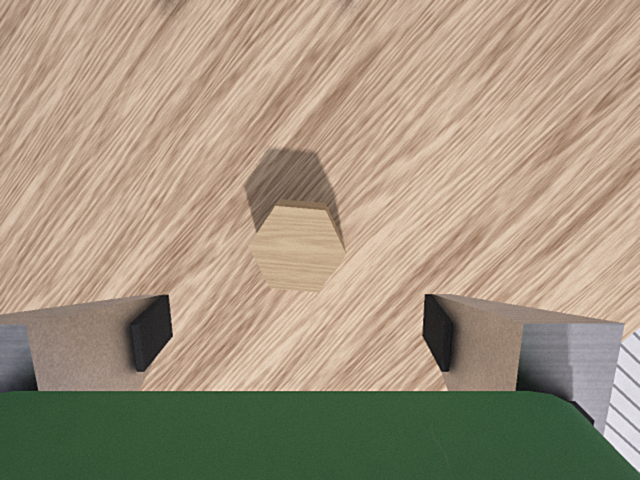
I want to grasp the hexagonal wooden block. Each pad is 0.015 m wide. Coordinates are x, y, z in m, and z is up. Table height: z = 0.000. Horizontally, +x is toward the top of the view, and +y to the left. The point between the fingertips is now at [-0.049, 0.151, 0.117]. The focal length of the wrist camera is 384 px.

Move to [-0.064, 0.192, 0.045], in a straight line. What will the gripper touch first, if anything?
Nothing

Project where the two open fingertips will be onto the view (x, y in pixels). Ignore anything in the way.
[147, 282] and [304, 281]

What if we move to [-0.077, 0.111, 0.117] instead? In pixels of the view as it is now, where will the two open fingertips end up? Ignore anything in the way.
[296, 392] and [537, 392]

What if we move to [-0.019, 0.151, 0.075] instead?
[204, 203] and [401, 202]

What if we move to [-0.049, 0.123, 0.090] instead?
[270, 286] and [477, 285]

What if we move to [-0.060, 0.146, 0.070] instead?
[225, 295] and [406, 294]
